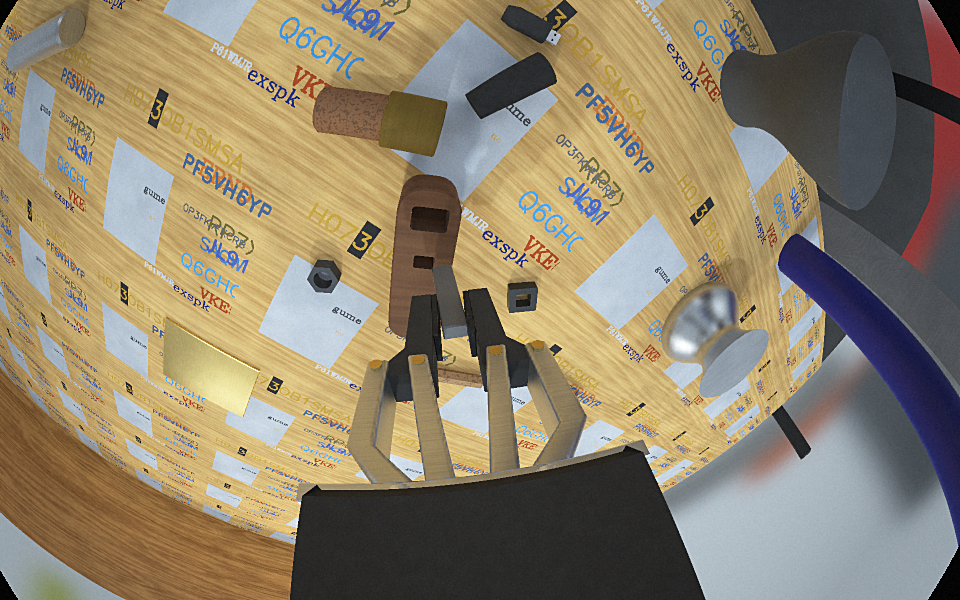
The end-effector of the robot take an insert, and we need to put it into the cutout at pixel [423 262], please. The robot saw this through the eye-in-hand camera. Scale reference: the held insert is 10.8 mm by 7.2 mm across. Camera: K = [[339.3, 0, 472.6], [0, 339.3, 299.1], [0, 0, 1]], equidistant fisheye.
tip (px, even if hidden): (442, 271)
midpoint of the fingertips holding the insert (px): (450, 304)
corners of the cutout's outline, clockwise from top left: (414, 255), (435, 257), (433, 269), (412, 267)
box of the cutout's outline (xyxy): [412, 255, 435, 269]
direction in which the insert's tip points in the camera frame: [-0.18, -0.57, 0.80]
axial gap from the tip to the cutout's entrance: 5.3 mm
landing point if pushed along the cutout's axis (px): (441, 266)
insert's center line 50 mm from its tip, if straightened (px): (447, 331)
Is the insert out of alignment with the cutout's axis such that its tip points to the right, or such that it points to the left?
left
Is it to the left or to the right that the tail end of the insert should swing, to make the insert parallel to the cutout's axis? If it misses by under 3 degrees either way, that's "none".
left
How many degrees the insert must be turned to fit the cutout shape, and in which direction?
14° clockwise
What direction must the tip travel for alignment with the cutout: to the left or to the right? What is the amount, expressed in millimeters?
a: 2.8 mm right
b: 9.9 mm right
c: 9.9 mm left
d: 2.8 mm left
c
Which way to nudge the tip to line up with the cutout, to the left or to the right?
left
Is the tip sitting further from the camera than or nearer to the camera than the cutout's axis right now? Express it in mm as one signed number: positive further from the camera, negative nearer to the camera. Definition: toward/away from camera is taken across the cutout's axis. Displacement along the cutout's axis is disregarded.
+2.8
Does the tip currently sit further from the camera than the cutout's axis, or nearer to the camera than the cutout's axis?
further
